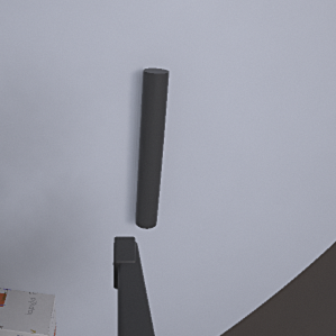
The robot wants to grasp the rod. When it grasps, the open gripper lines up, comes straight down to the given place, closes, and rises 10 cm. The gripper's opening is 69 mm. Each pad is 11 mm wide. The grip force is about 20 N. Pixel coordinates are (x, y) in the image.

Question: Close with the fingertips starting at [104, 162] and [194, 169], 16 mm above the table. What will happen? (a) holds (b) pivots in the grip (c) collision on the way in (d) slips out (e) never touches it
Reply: d
